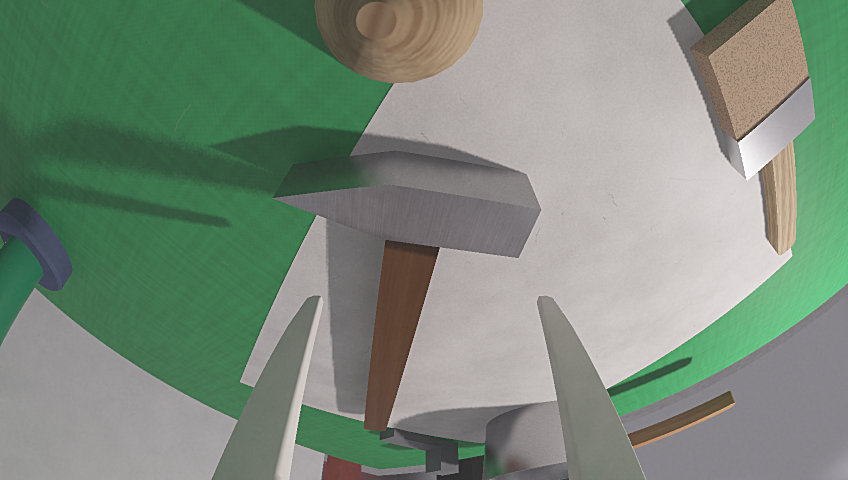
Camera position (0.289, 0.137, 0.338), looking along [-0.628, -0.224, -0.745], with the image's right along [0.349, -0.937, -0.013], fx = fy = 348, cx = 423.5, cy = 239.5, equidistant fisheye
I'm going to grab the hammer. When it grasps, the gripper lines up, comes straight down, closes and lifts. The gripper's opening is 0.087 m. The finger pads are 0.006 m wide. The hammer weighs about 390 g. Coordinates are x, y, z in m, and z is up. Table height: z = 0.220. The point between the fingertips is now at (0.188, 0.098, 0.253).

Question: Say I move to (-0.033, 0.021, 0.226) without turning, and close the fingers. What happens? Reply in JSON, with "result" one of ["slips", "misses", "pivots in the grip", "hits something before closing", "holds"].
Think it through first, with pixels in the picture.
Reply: Open fingertips: (377, 420) and (465, 421)
Their height above the table: 0.006 m
Way in: clear.
Between the pads: nothing. They close 0.001 m to the side of it.
Answer: {"result": "misses"}
